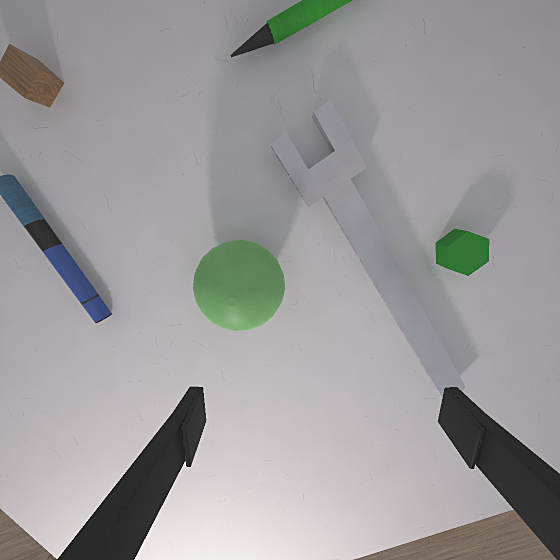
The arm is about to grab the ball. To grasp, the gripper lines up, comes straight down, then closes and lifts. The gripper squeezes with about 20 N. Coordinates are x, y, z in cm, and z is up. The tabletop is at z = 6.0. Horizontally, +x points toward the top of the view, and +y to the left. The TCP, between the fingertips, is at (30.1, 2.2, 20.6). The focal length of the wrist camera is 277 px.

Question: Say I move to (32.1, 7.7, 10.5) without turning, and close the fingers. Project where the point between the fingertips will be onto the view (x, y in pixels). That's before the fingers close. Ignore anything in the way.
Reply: (236, 289)

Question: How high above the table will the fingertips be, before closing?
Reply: 4.5 cm

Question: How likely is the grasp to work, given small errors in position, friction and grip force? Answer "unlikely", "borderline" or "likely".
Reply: likely

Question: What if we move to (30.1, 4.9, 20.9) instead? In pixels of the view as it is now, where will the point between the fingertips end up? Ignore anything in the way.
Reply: (263, 408)

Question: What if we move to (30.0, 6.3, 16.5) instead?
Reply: (244, 354)

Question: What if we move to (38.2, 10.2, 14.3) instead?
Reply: (178, 211)

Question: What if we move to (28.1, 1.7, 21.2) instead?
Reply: (334, 449)
